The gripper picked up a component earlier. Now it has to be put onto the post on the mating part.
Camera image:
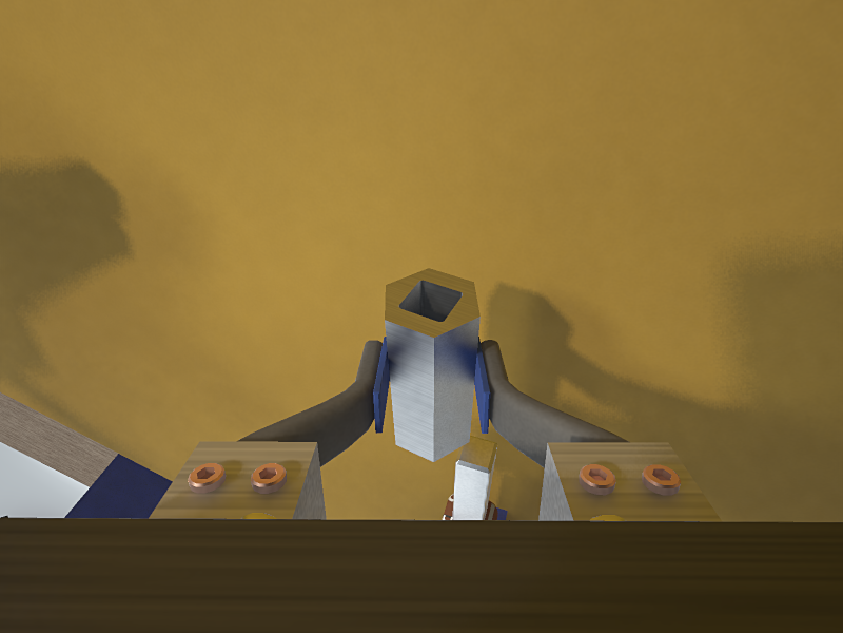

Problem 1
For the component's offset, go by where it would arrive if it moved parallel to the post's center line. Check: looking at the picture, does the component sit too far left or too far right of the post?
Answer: Too far left
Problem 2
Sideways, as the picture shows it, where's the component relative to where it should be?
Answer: Too far left
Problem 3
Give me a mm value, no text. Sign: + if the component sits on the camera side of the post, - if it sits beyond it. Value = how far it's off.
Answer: -1
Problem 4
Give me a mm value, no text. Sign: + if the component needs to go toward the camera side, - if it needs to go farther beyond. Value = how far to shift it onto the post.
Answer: 1
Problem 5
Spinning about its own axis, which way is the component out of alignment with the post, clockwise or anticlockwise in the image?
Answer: It's out clockwise.
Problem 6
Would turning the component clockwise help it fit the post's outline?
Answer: No.
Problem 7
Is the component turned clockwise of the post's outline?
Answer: Yes.
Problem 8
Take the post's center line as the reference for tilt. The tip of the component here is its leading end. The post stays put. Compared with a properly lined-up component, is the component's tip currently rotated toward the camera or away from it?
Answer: The tip is rotated 2° toward the camera.
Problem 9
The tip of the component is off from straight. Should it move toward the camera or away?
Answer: away
